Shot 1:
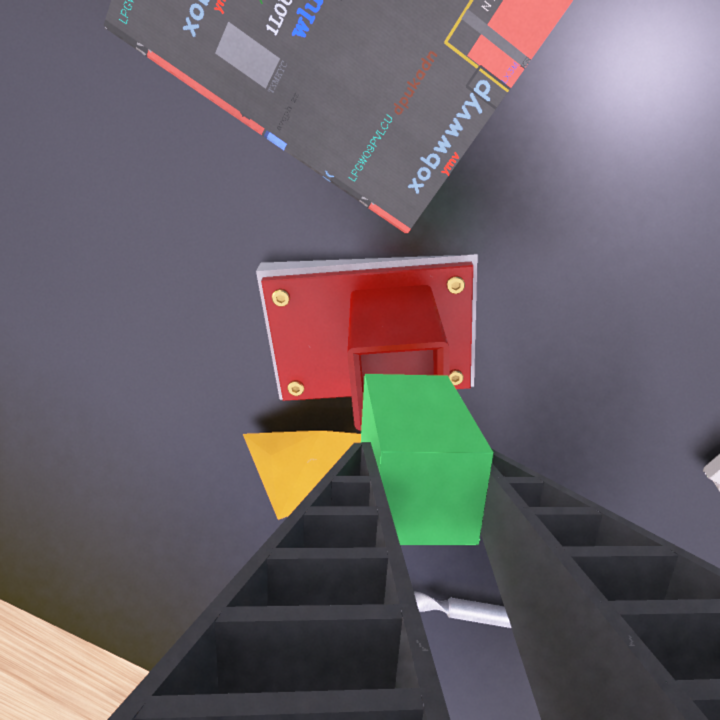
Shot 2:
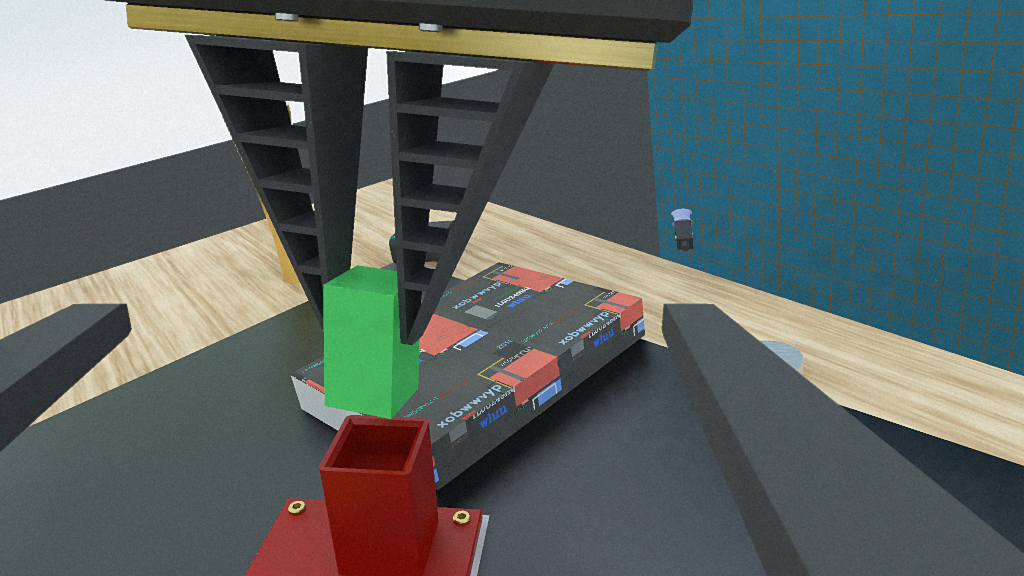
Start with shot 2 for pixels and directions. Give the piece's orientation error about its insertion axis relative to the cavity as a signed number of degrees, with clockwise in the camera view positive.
8°
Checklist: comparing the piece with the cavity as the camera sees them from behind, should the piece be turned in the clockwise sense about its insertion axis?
No
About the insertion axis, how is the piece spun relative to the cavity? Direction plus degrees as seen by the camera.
CW 8°
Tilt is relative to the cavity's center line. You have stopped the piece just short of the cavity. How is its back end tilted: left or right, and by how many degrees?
Right, 7°
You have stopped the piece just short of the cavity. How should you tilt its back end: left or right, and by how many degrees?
Left, 7°
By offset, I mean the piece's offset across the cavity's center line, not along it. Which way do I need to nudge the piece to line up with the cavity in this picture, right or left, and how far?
Left, 1 mm
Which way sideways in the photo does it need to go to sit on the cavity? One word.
left
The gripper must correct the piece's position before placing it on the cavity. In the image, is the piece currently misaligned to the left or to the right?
To the right
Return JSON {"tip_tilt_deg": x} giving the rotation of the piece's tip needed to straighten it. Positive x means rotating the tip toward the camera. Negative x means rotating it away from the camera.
{"tip_tilt_deg": -6}
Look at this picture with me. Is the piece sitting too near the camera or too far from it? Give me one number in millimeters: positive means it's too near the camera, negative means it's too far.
-2 mm
